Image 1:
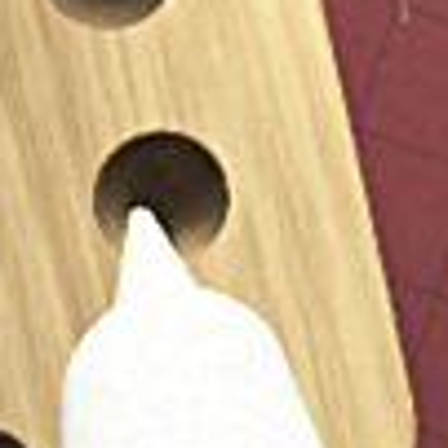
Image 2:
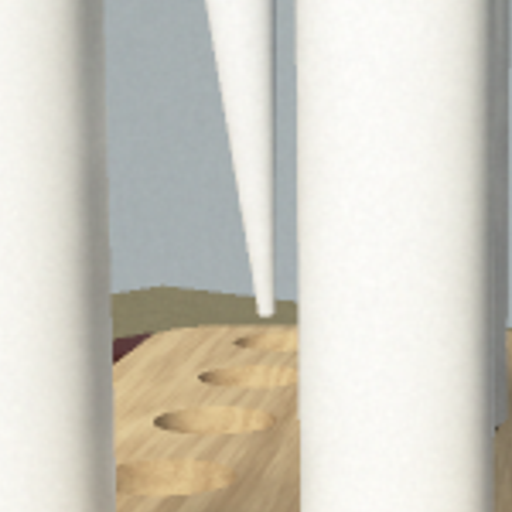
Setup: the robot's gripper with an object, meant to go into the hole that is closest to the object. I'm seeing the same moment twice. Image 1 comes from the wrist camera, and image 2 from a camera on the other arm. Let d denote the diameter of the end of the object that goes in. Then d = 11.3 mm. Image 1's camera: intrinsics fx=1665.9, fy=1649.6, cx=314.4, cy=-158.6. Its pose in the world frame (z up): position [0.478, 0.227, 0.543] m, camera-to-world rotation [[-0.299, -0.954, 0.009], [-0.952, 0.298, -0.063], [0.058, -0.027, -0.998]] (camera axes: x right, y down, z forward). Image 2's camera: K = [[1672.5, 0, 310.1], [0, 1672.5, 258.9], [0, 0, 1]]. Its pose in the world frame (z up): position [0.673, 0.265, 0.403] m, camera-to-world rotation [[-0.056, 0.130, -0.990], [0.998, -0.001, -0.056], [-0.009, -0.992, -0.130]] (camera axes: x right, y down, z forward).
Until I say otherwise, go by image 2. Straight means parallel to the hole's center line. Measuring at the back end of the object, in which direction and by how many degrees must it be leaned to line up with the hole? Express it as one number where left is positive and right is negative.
-4°
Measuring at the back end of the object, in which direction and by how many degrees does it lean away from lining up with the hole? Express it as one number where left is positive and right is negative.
+4°
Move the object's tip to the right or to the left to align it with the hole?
left
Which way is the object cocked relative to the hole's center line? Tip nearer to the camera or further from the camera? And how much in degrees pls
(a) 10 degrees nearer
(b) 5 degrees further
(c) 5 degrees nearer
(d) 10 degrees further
c
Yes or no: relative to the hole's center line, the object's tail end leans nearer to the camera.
no
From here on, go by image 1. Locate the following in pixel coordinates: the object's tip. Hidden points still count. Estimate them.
(140, 220)
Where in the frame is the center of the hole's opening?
(161, 198)
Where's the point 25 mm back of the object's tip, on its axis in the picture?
(154, 288)
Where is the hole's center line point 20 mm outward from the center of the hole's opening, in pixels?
(154, 236)
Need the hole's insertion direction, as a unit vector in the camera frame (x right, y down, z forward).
[-0.06, 0.03, 1.00]
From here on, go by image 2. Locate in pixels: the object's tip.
(267, 314)
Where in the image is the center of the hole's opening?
(253, 376)
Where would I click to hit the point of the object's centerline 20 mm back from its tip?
(255, 169)
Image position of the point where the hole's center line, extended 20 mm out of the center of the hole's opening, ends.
(251, 232)
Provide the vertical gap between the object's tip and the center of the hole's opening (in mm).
9
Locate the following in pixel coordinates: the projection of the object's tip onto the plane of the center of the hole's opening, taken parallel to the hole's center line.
(267, 376)
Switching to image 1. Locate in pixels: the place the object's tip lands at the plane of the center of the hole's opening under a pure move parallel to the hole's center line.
(144, 204)
